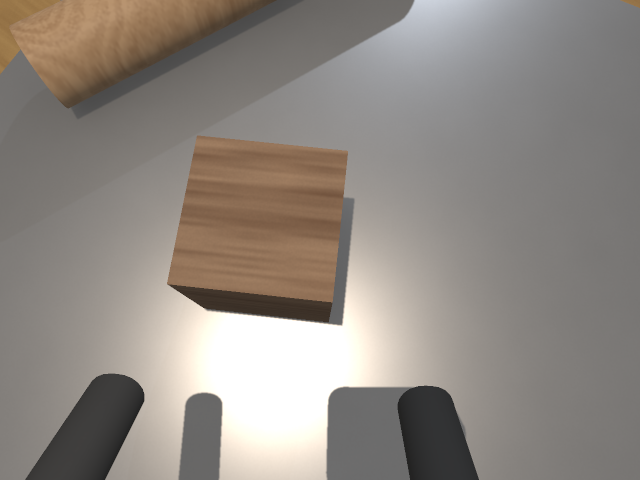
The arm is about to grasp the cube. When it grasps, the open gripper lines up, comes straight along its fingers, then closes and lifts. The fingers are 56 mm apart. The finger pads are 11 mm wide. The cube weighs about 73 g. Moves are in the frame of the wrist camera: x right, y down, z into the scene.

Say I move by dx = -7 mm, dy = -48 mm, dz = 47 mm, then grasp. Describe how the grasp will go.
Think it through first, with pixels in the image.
Open fingertips: (176, 197) and (350, 203)
Their height above the table: 46 mm
Way in: clear.
The fingers overlap it by 9 mm from their tips.
Width at the pads: 49 mm
Once gripped, the pads press on it about 5° from head-on.
Weight: about 73 g
Center of mass: (268, 237)
The pads can hold that.
Answer: It's held firmly, and lifts cleanly.
